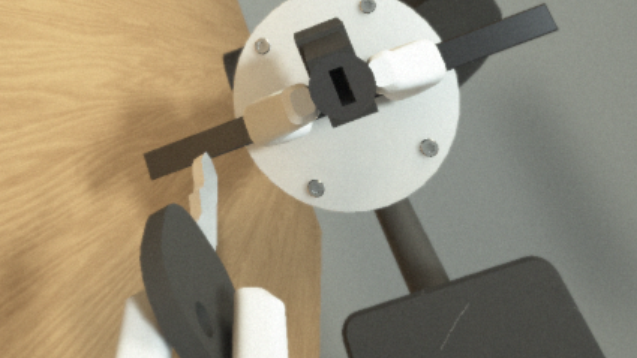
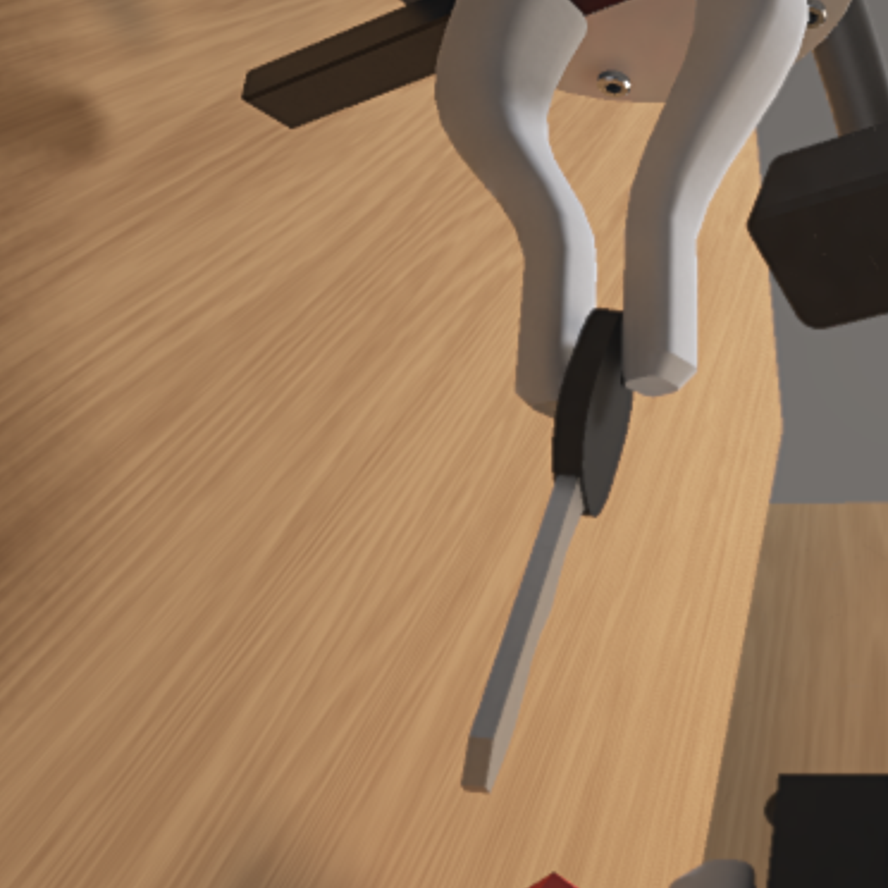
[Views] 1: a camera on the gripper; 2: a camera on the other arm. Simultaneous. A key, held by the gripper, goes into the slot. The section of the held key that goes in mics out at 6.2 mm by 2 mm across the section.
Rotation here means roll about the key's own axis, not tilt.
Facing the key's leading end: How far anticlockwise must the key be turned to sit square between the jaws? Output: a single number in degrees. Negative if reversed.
30

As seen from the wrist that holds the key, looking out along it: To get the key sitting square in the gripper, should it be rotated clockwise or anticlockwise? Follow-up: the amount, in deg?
Clockwise, 30°

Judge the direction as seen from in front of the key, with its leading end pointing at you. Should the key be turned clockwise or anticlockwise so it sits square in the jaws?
Anticlockwise

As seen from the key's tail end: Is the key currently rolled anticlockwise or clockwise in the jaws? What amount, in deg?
Anticlockwise, 30°
